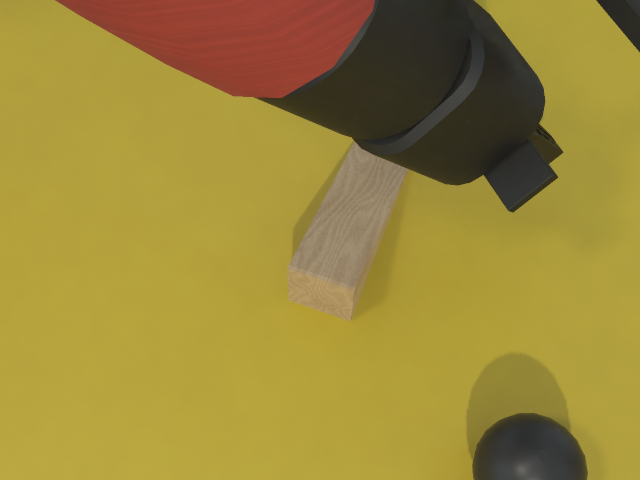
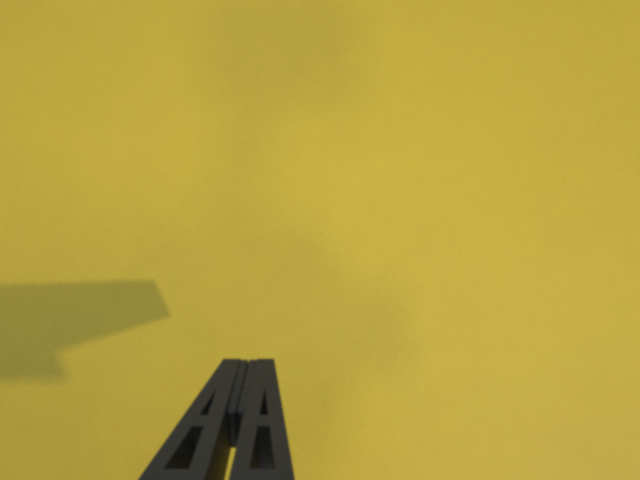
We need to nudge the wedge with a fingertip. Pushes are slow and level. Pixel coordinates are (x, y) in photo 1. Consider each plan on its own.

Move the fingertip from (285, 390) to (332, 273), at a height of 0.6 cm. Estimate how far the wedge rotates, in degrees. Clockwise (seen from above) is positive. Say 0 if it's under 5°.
0

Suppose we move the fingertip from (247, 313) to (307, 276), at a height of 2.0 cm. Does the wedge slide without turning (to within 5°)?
Yes

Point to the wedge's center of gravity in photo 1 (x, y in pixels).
(344, 238)

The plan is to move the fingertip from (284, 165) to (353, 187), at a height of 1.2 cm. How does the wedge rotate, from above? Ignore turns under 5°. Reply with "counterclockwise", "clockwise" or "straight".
clockwise

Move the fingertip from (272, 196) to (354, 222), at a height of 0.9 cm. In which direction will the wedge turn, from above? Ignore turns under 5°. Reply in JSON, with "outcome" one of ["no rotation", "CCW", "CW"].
{"outcome": "CW"}

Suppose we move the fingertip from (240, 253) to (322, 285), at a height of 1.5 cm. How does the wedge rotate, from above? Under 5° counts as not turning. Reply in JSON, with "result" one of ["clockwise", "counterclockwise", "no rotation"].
{"result": "counterclockwise"}

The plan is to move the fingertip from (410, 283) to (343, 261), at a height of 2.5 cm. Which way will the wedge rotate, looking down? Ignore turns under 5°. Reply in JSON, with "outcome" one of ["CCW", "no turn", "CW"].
{"outcome": "CW"}

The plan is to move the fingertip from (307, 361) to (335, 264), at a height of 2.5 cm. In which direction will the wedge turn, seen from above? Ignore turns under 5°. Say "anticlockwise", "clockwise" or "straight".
straight

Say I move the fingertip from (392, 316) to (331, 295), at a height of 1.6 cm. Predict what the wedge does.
It slides, and turns clockwise by about 25° (seen from above).

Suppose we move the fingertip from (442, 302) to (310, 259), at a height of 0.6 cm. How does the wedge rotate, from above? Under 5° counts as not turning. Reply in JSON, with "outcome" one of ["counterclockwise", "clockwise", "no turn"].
{"outcome": "clockwise"}
